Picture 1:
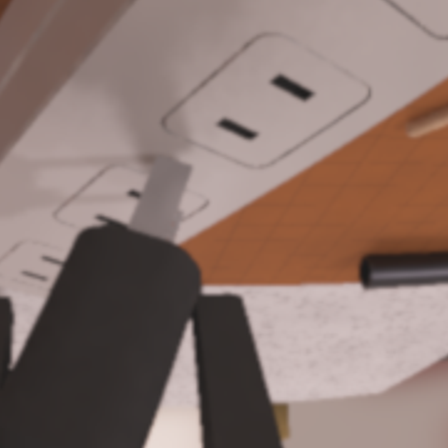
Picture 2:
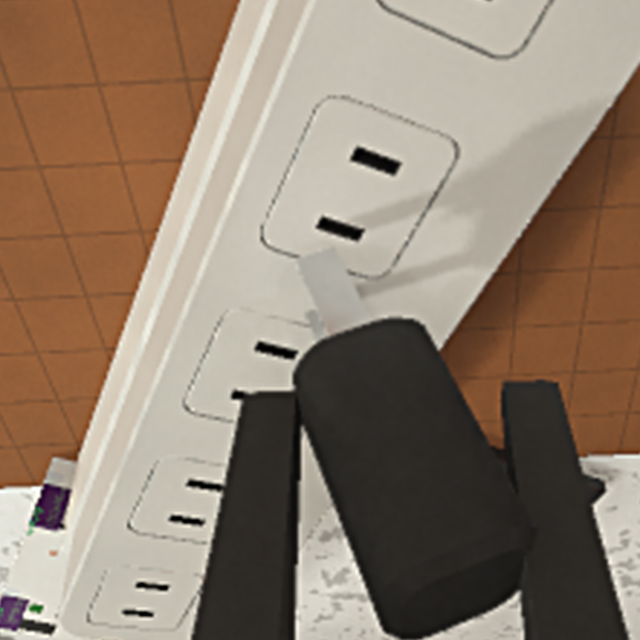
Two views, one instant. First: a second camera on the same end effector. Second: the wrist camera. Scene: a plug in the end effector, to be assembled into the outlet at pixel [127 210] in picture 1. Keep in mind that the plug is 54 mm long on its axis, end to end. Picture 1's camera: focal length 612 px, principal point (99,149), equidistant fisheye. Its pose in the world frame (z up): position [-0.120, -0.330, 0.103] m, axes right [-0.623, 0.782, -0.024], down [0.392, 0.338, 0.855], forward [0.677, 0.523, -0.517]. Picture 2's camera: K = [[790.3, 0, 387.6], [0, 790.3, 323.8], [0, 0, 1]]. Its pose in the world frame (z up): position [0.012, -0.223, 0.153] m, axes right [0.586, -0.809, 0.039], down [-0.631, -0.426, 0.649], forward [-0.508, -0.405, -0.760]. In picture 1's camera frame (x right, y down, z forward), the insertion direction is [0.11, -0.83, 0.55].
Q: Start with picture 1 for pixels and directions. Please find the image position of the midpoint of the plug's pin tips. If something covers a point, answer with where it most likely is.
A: (171,185)

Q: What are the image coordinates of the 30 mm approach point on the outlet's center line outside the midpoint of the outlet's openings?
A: (112,359)

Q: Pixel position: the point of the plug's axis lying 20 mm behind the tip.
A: (135,278)

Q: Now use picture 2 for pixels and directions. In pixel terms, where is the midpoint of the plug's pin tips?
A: (318,282)

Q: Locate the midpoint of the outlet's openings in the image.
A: (357,196)

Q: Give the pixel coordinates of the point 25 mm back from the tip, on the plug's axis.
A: (376,407)

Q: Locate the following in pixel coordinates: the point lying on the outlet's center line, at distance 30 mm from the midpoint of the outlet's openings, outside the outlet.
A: (381,335)

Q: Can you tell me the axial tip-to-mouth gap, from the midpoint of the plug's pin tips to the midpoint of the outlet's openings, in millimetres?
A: 1.9

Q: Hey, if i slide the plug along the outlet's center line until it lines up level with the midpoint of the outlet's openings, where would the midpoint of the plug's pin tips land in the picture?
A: (318,274)

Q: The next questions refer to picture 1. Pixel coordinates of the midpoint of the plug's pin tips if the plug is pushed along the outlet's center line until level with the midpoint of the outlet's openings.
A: (172,176)

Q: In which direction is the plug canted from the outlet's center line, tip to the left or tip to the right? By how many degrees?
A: 14° right

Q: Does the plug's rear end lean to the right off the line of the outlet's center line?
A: No

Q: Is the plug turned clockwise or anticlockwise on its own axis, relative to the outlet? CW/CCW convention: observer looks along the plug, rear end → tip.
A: Anticlockwise

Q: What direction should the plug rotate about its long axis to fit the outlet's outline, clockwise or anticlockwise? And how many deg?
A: 30° clockwise

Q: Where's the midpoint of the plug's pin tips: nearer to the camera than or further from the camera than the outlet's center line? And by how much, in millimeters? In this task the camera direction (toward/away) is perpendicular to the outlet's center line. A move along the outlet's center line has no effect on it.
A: 13.7 mm nearer

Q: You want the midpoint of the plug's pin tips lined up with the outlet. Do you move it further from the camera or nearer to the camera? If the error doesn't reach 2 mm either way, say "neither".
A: Further

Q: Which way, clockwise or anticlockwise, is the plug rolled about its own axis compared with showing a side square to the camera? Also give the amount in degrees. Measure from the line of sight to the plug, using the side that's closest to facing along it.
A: 7° anticlockwise

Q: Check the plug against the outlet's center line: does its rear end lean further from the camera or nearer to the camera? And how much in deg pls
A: 9° nearer
